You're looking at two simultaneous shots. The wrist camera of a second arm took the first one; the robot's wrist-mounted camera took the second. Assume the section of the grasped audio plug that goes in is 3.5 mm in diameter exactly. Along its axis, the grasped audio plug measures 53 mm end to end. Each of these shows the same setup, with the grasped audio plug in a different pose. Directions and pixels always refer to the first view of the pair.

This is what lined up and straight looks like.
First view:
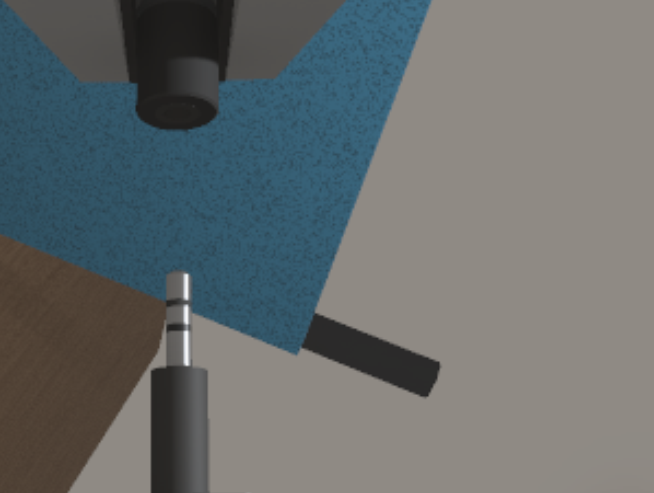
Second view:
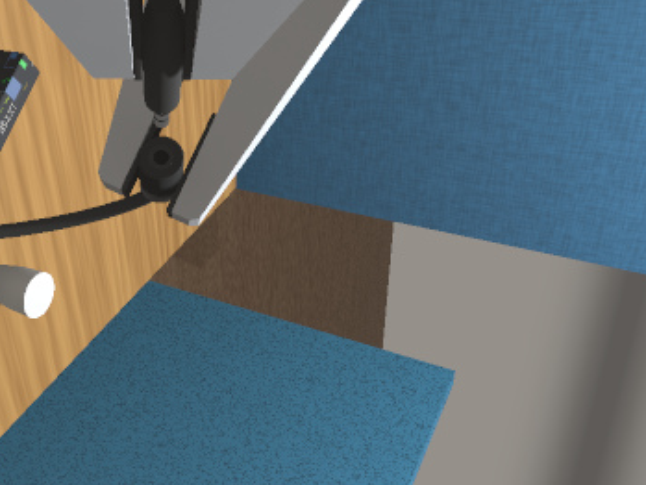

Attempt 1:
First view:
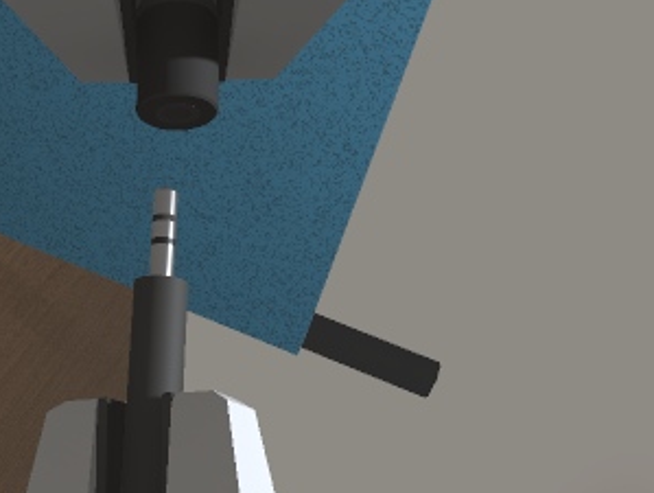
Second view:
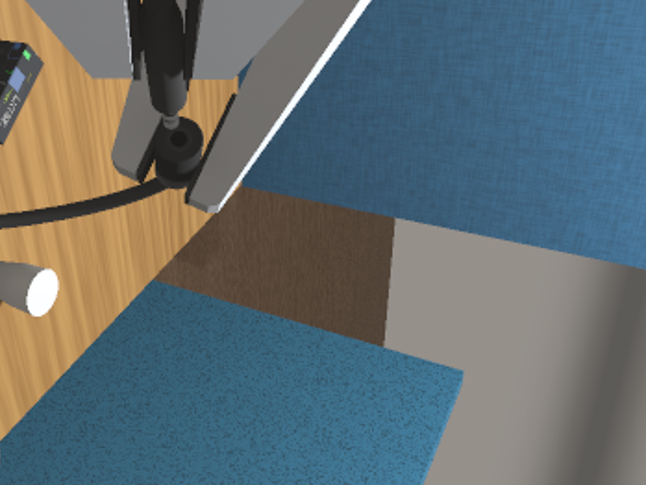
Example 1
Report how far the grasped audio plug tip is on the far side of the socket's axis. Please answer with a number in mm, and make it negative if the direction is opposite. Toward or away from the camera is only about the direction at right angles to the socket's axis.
1.3
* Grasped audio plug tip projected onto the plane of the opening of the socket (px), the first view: (166, 117)

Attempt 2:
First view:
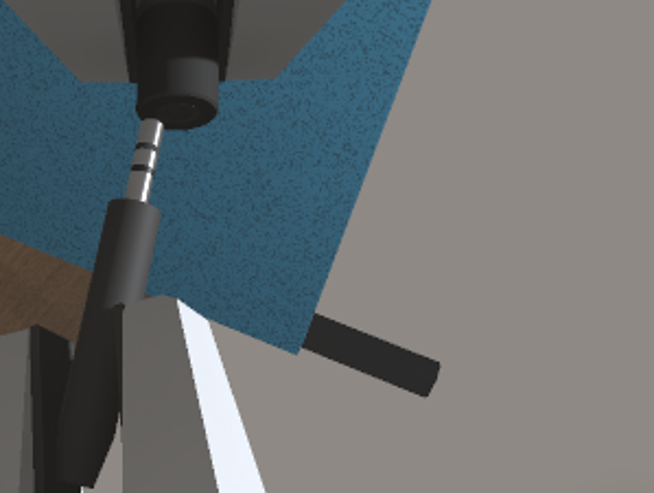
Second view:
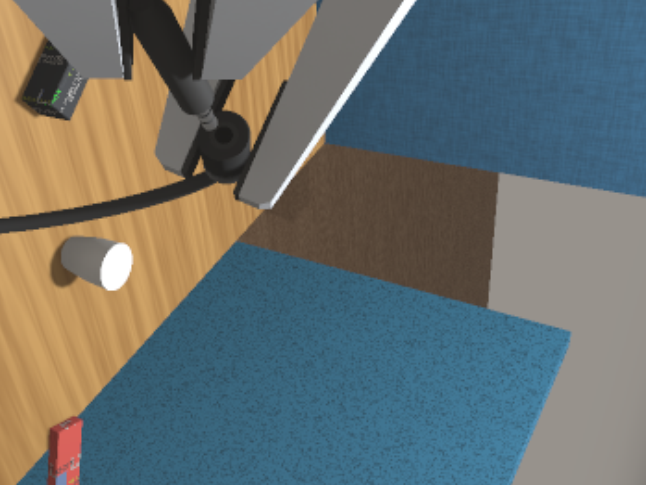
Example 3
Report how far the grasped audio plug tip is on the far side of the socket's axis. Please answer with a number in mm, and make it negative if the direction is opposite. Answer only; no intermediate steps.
-0.7
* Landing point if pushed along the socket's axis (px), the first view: (153, 111)
